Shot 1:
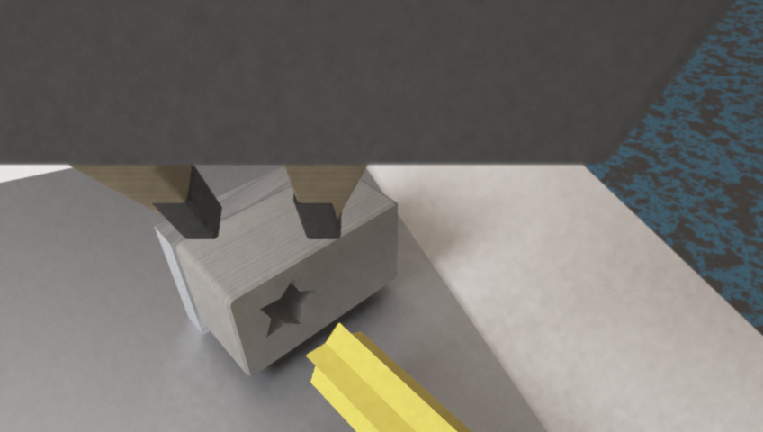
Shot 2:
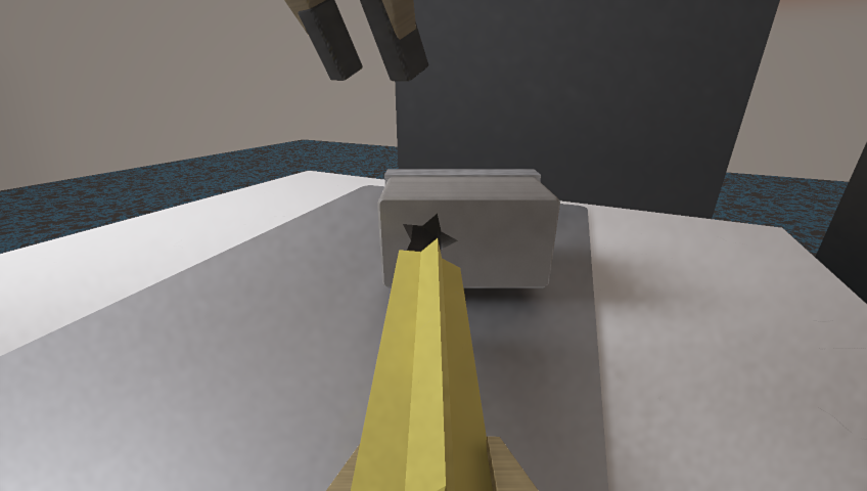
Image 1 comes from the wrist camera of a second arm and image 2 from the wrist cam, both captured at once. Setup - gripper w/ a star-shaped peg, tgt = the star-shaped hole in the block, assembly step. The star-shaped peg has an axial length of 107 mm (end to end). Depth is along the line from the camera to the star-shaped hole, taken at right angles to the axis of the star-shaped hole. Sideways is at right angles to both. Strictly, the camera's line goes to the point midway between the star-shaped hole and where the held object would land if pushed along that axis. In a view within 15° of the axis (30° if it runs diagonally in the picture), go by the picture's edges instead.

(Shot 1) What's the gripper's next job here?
It's lined up and straight, so guide it straight in.
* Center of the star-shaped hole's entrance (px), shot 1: (288, 307)
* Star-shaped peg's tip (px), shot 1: (331, 350)
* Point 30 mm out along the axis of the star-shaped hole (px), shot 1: (331, 350)
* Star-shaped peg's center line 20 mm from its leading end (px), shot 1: (364, 382)
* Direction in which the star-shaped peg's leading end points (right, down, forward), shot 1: [-0.67, -0.46, 0.58]
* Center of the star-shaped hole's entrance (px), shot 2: (427, 240)
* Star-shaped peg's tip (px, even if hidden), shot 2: (426, 266)
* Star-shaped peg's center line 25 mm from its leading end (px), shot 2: (426, 296)
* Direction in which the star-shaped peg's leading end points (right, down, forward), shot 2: [0.00, -0.39, 0.92]
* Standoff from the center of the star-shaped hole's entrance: 29.7 mm
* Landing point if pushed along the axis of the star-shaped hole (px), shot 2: (427, 240)
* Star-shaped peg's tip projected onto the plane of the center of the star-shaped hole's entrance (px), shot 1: (288, 307)
